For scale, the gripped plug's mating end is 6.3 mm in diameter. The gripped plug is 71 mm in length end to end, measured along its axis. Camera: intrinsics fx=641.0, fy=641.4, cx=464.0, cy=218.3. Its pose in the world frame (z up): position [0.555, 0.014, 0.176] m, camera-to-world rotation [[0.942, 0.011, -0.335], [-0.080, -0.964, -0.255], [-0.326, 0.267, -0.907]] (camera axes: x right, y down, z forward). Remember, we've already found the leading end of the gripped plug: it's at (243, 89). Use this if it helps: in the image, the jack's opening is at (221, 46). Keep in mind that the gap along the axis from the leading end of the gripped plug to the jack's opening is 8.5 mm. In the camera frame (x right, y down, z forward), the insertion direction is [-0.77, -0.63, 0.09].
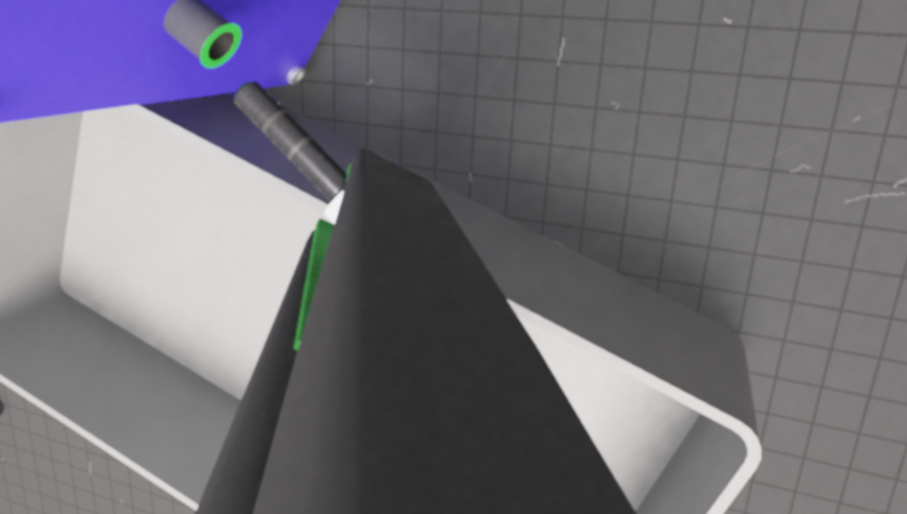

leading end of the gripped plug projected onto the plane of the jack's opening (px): (212, 63)
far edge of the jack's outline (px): (228, 52)
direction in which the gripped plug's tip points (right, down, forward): [-0.70, -0.72, 0.00]
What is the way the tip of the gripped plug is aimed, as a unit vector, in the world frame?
[-0.66, 0.75, 0.04]
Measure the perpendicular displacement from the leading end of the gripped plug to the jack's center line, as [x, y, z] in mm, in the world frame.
[2.8, 3.3, -0.2]
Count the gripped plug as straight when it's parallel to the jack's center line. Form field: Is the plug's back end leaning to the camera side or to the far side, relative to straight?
The back end leans 6° to the far side.
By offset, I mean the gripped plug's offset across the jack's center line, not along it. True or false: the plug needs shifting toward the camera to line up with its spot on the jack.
True
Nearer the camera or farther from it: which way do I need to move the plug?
Nearer the camera.
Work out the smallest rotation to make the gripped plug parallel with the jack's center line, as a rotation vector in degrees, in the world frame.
[-1, -2, 8]
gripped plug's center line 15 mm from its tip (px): (294, 141)
